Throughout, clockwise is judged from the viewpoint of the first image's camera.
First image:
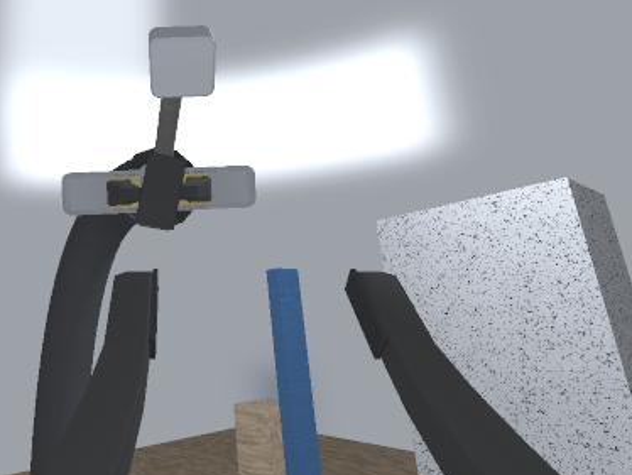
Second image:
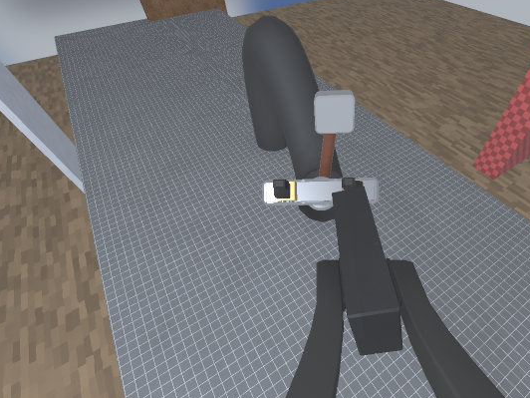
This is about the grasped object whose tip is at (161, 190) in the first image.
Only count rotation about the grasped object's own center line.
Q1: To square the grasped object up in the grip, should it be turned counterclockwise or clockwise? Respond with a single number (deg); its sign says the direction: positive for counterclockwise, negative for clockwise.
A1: 14

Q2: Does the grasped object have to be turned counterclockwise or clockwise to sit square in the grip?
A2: Counterclockwise

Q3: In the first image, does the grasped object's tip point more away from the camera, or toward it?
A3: Toward
